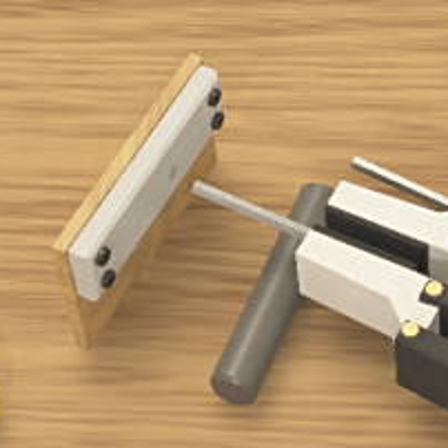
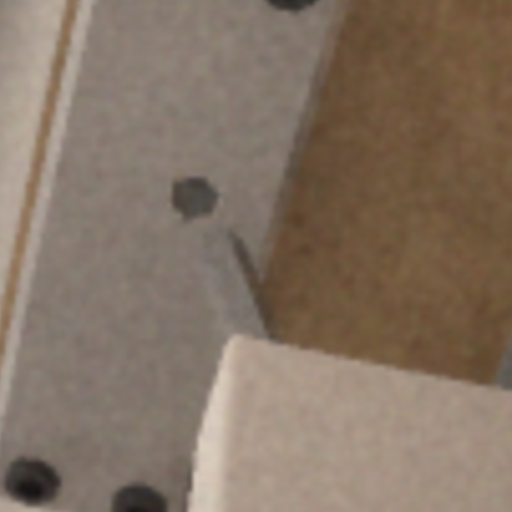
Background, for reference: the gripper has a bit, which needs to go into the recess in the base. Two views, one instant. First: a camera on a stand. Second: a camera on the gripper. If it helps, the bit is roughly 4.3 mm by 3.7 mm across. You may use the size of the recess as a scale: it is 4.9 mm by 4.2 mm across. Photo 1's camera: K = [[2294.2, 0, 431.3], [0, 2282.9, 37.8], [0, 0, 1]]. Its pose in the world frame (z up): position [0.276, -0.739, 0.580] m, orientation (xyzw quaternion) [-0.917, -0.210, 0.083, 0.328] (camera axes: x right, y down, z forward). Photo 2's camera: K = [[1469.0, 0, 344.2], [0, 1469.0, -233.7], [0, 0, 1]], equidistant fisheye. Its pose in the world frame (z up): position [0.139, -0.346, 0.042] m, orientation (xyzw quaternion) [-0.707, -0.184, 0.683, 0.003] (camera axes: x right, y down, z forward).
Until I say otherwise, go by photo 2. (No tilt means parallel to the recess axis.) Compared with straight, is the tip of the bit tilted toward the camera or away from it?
The tip is tilted 5° away from the camera.
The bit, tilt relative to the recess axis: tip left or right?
Left
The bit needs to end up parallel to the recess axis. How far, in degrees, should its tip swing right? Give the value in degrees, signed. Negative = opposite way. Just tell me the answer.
14
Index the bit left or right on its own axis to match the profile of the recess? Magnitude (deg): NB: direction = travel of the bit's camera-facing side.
Unclear from this view: probably between 15 degrees left and 15 degrees right. I'd look again from closer, or from another side.
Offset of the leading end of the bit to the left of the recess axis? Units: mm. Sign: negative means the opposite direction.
-2.8
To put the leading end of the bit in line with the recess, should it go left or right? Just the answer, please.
Left
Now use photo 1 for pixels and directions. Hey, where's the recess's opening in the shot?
(174, 172)
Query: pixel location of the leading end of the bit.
(193, 186)
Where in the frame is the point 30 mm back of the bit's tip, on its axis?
(287, 225)
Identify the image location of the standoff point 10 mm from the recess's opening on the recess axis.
(203, 184)
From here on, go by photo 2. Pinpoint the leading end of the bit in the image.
(218, 246)
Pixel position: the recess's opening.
(194, 198)
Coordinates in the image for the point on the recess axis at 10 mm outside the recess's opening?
(183, 260)
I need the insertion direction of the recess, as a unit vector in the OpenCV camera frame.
[0.00, -0.26, 0.97]
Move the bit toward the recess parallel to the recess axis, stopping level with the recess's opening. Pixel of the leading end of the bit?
(224, 208)
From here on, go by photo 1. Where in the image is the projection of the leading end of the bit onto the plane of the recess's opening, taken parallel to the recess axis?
(174, 178)
